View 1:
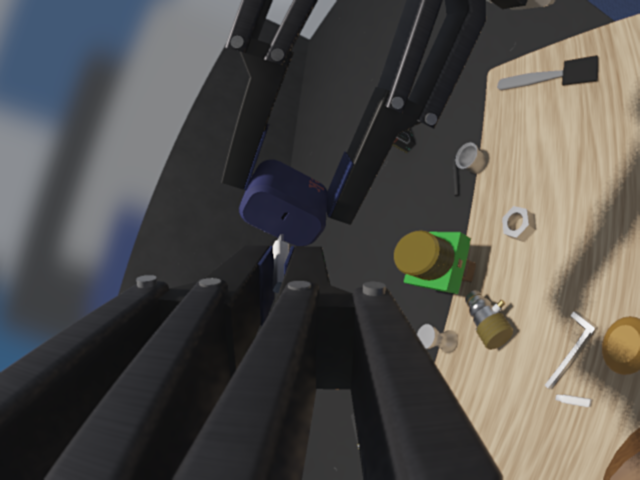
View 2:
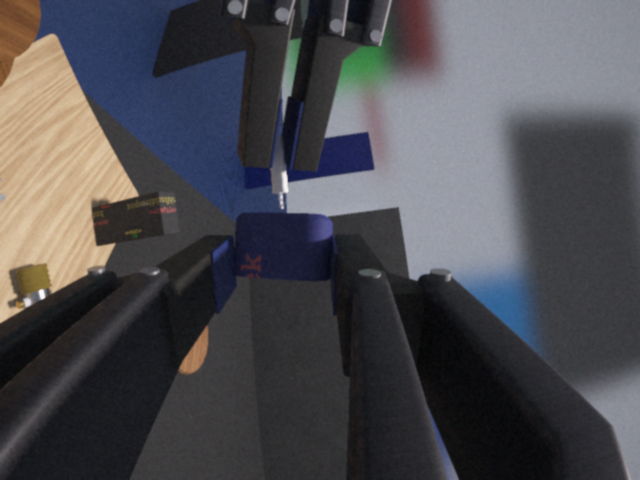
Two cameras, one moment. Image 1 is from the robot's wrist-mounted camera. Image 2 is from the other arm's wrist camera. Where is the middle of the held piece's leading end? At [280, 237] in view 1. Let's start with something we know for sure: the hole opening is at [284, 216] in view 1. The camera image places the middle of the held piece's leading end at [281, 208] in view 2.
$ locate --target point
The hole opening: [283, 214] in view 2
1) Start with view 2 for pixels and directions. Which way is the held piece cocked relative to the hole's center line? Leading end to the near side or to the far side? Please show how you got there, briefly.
Leading end at [281, 208]
20 mm back along its center line: [277, 156]
If it were straight, that would be at [284, 157]
The difference has a component of 1.1 px to the near side
At about 0.67 px/mm, that's 1.1 / 0.67 = 1.6 mm
Its rear end leans asin(1.6 / 20) = 5° that way, so its leading end points to the far side
=> Far side
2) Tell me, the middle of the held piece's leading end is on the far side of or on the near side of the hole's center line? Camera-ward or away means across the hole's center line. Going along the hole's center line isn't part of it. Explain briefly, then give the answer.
View 2: leading end at [281, 208], hole at [283, 214]
View 1: leading end at [280, 237], hole at [284, 216]
Let g be the gap along the axis, d the offset away from view 2's camera, and s the offset to the right in view 2
s ≈ -0.6 mm
In view 2 it looks 2.2 mm out along the axis: 1.0 g - 0.1 d = 2.2
In view 1 it looks 8.5 mm out along the axis: 0.61 g + 0.79 d - 0.03 s = 8.5
Solving: g = 3.0 mm, d = 8.4 mm
=> Far side
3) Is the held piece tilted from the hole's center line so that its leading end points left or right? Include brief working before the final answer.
Leading end at [281, 208]
20 mm back along its center line: [277, 156]
If it were straight, that would be at [284, 157]
The difference has a component of 7.3 px left
At about 2.6 px/mm, that's 7.3 / 2.6 = 2.8 mm
Its rear end leans asin(2.8 / 20) = 8° that way, so its leading end points right
=> Right
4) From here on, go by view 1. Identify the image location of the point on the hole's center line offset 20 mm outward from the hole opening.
[276, 251]
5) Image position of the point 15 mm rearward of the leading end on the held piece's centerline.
[281, 262]
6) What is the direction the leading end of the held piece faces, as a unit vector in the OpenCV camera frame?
[-0.10, -0.62, 0.78]
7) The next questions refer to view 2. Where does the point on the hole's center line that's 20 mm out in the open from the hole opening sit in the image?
[286, 159]
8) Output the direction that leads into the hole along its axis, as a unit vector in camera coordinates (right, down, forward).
[-0.04, 1.00, -0.03]
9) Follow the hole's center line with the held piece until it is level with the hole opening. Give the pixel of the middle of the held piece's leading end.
[281, 216]
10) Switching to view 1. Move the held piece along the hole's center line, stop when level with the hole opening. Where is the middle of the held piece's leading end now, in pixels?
[281, 232]
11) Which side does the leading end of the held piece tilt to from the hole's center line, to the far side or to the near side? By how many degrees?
5° to the far side
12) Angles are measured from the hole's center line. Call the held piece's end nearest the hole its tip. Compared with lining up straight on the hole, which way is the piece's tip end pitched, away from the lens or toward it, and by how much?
Away from the lens, 5°
